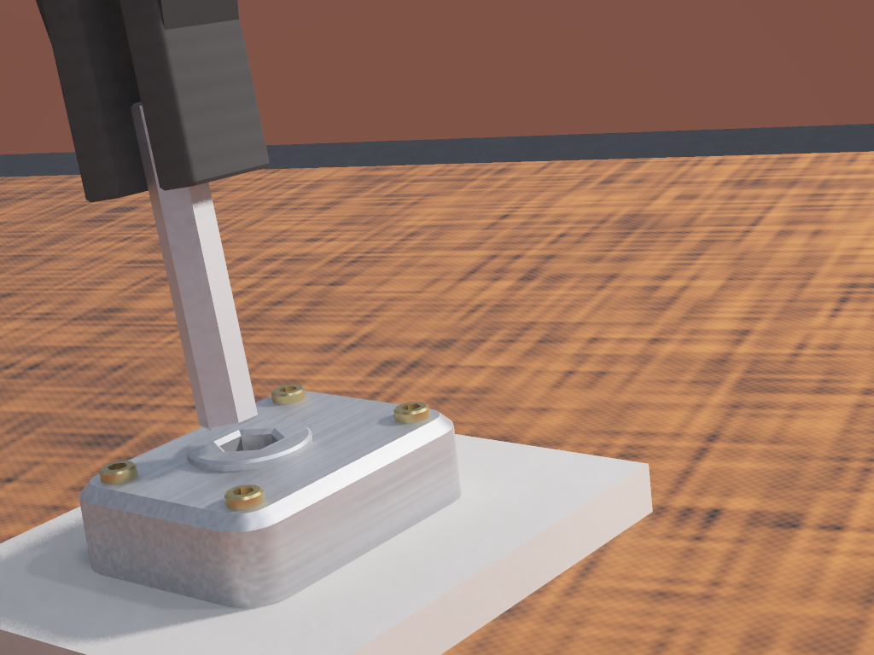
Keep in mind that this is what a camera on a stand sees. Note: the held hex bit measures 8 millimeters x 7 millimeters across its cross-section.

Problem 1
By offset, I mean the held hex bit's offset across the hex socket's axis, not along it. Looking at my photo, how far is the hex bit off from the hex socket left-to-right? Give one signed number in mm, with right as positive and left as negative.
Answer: -2.3 mm
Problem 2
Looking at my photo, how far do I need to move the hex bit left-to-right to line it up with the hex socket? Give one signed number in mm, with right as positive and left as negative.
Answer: +2.3 mm
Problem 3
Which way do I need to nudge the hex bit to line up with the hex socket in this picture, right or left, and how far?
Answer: Right, 2.3 mm
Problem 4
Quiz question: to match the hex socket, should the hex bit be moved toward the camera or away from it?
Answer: Away from it
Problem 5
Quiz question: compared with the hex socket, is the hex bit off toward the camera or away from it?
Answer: Toward it
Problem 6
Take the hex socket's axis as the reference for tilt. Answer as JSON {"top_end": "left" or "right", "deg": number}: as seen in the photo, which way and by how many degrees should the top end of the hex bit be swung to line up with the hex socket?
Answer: {"top_end": "right", "deg": 4}
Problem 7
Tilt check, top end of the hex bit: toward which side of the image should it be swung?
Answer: Right
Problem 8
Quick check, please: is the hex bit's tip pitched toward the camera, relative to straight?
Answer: Yes
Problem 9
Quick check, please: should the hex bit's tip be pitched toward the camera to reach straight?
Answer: No
